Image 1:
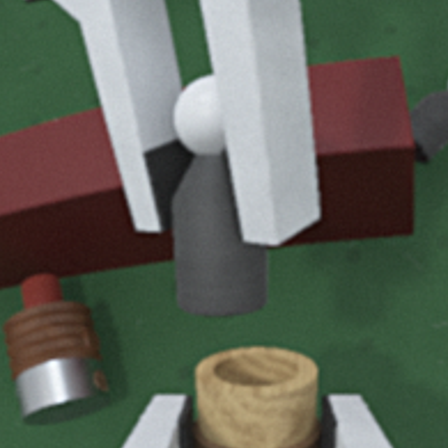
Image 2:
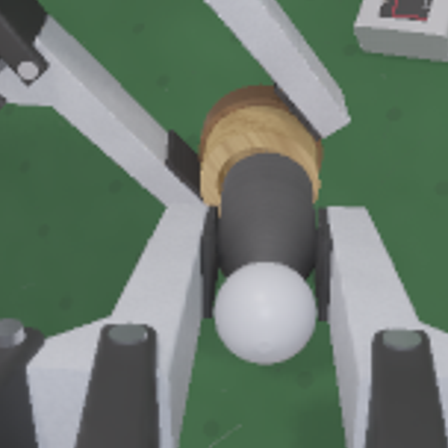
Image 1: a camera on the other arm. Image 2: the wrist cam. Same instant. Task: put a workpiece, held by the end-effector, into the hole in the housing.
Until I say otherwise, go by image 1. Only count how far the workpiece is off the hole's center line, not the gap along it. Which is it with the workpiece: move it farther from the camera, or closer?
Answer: Move it farther from the camera, 5.6 mm.

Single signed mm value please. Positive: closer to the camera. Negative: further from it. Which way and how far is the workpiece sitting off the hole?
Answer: 5.6

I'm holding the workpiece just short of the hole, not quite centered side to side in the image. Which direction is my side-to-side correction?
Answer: Rightward.

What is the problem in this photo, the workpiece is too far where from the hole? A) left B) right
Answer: A
